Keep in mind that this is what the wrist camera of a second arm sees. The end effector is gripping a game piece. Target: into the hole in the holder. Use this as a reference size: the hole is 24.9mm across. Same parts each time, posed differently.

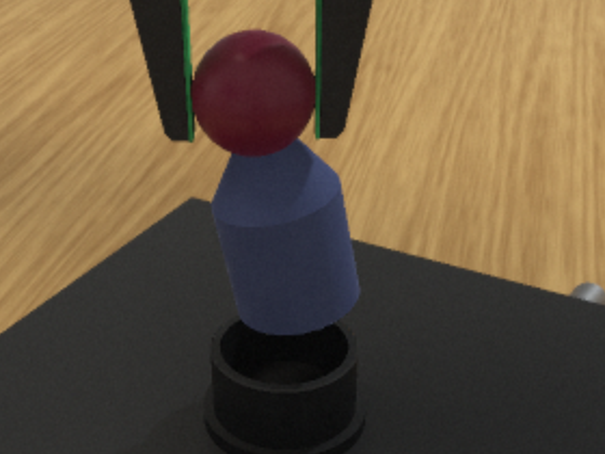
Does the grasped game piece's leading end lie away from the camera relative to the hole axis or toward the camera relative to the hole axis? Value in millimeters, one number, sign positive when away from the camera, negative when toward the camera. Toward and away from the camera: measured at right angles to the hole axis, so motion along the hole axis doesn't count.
-0.1
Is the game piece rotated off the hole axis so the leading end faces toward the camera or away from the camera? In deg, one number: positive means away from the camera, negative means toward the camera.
+0.9
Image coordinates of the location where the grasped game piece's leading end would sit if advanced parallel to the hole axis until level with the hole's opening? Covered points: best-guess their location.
(298, 345)

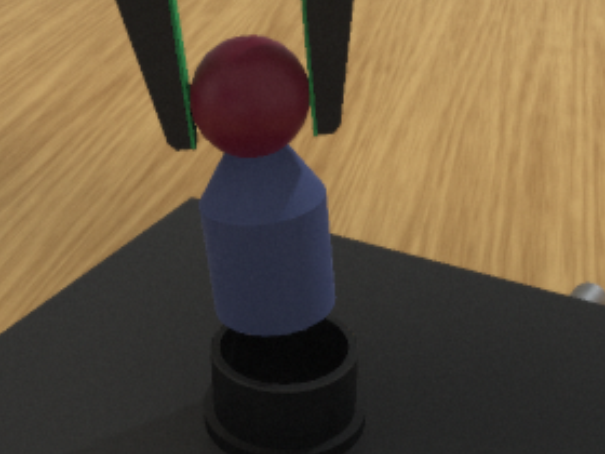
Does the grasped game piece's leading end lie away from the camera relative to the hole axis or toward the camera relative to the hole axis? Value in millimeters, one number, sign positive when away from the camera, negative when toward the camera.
+2.7
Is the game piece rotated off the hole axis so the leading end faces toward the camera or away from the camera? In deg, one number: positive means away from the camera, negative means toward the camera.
-1.8
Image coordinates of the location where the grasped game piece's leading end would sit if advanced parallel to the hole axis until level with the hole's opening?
(275, 336)

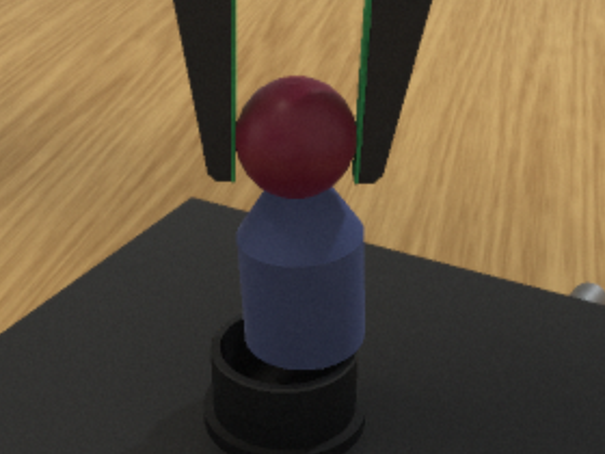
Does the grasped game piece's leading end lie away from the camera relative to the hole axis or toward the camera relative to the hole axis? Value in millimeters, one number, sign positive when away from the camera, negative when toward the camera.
+1.5
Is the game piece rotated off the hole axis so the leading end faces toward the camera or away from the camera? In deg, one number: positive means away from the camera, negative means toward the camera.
+2.0
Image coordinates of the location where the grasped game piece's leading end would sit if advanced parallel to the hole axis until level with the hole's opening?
(304, 340)

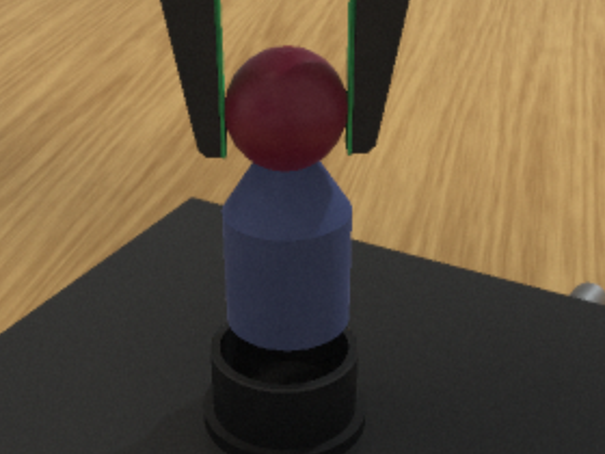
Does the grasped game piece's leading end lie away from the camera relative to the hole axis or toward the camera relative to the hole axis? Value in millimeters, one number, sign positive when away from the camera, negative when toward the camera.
-0.2
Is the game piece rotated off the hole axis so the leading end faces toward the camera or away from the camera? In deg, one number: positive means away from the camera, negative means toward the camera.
0.0
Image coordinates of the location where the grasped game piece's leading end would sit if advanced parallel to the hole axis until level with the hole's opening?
(287, 345)

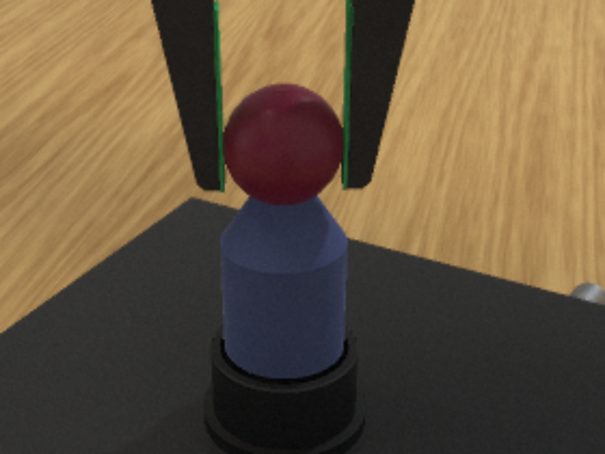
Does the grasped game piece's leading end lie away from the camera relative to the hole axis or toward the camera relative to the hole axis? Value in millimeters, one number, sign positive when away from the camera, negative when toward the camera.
0.0
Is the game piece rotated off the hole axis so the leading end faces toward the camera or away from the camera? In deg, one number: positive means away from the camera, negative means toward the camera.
0.0
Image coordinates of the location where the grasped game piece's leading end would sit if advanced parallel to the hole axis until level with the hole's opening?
(283, 344)

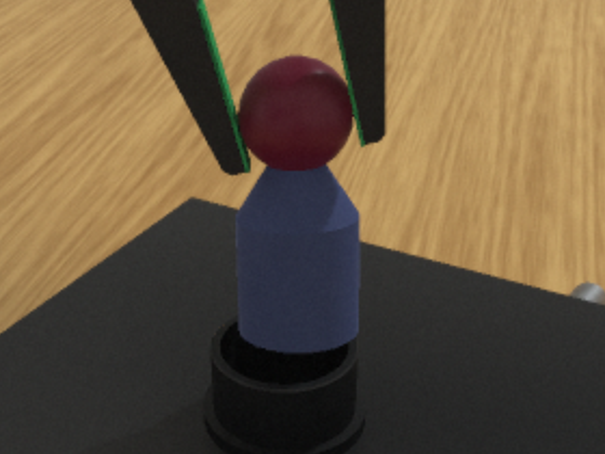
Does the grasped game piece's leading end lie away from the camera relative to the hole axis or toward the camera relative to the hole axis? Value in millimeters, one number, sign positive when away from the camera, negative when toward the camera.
+1.7
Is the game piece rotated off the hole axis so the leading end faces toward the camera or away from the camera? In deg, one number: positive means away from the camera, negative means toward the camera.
-11.5
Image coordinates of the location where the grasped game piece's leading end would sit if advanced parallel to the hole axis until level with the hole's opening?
(298, 339)

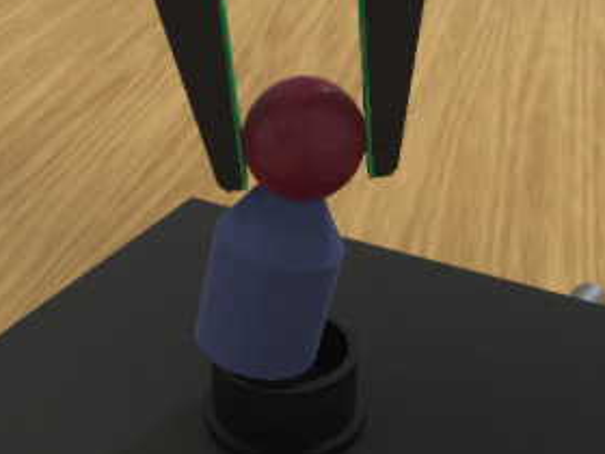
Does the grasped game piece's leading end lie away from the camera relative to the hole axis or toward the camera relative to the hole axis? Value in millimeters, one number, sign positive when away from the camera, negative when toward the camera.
-4.8
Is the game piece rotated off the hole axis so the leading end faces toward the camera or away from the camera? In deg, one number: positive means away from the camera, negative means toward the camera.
-1.6
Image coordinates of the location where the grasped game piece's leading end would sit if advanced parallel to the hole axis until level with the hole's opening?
(255, 359)

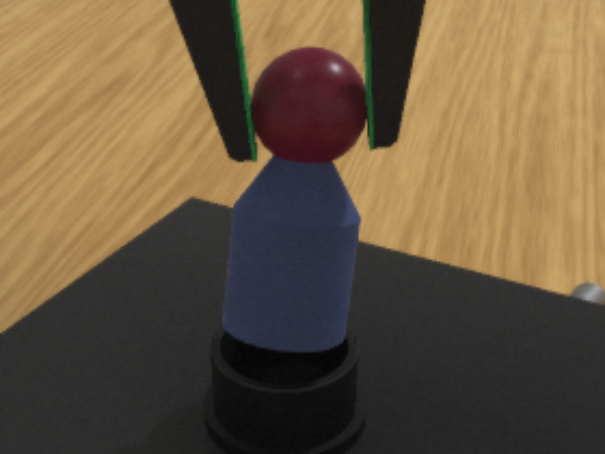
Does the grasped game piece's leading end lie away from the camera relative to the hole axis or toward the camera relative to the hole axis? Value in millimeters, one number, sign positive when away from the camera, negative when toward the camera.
-3.2
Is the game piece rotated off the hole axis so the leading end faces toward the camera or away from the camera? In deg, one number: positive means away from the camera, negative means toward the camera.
-15.6
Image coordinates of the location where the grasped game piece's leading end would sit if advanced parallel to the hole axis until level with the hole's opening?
(283, 354)
